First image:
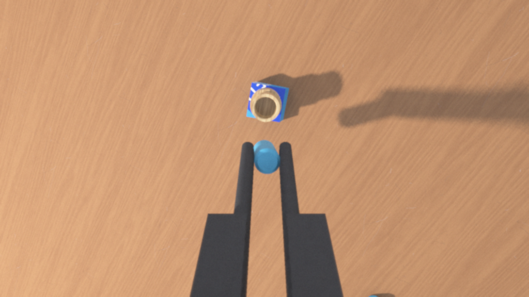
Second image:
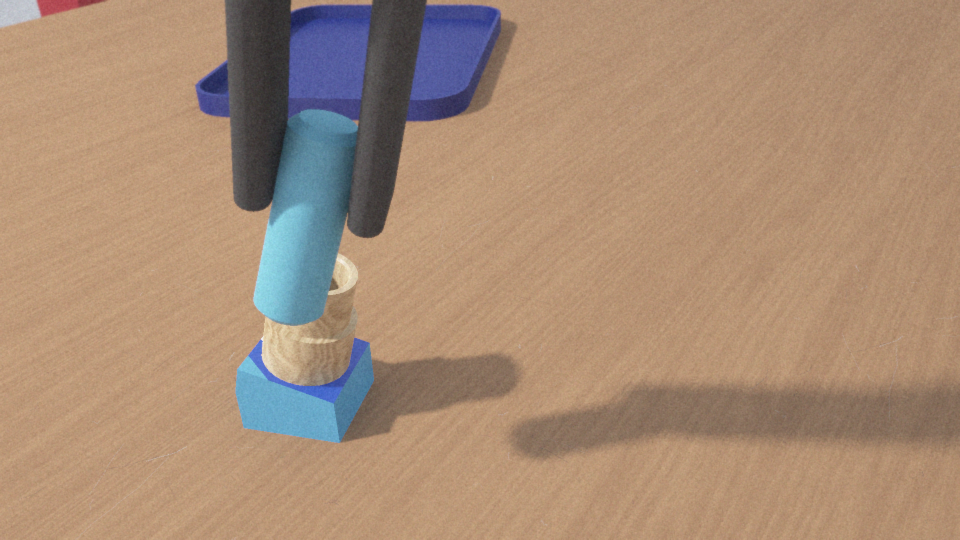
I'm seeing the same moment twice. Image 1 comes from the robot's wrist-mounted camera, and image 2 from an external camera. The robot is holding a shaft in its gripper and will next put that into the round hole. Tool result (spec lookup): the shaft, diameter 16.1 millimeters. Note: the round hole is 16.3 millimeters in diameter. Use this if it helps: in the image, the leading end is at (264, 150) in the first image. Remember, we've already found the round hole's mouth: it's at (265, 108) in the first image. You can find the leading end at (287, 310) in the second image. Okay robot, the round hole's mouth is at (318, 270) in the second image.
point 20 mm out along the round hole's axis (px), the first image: (265, 112)
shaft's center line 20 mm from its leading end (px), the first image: (265, 154)
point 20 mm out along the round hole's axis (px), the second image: (328, 207)
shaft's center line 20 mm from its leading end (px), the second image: (304, 235)
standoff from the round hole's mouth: 9.2 mm
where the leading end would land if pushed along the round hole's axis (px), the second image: (284, 340)
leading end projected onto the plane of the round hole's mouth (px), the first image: (264, 147)
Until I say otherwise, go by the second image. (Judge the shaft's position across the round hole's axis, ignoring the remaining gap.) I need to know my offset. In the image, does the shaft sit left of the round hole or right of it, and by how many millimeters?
Left of it, 6.1 mm
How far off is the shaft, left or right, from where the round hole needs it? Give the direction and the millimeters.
6.1 mm left
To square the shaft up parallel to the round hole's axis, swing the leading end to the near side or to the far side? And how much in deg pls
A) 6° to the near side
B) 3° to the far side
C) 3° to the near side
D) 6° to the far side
D
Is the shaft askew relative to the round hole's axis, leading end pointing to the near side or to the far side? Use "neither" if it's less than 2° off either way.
near side
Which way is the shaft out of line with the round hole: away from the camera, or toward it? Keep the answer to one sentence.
It is out of line toward the camera.
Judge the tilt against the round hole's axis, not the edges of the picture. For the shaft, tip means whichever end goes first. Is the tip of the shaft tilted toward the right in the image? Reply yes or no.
no
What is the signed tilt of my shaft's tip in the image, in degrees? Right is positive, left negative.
-4°
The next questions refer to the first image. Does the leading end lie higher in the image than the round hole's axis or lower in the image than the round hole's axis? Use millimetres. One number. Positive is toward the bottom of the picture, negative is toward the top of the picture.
30.2
